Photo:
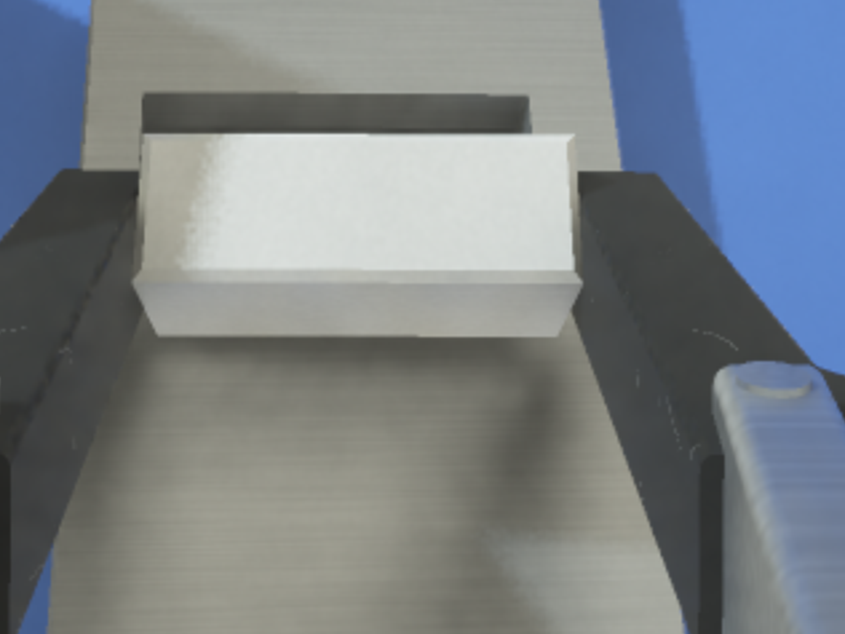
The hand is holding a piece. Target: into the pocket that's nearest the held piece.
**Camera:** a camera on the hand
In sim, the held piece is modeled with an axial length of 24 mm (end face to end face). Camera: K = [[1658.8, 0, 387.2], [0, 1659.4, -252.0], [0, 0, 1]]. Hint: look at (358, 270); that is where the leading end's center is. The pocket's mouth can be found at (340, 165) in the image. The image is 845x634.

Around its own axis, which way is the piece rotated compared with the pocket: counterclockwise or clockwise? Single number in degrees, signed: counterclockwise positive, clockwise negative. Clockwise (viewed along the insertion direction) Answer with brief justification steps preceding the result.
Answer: Across its leading end, its midline runs from (172, 269) to (543, 270)
Matched to the pocket, that would run from (171, 276) to (543, 263)
So it's rolled about 2° clockwise
Answer: -2
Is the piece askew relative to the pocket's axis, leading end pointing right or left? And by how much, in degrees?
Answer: right, 4°
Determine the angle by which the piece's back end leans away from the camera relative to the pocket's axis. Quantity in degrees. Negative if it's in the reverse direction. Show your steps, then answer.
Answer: If it were straight, the piece would be seen about 20° from end-on
It's seen about 14° from end-on
Its back end leans 20 - 14 = 6° toward the camera, so its leading end points away from the camera
Answer: -6
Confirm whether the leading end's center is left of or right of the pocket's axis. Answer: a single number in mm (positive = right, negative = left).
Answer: 4.6
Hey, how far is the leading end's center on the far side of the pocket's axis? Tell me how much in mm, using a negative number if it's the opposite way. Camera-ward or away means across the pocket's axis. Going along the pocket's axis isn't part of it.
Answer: -12.7
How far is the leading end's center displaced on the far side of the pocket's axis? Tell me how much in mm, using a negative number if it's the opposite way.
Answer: -12.7
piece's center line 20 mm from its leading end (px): (358, 216)
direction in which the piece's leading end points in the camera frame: [-0.02, 0.51, 0.86]
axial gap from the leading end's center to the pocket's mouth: 5.3 mm
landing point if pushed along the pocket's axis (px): (353, 287)
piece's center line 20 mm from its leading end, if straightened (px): (379, 195)
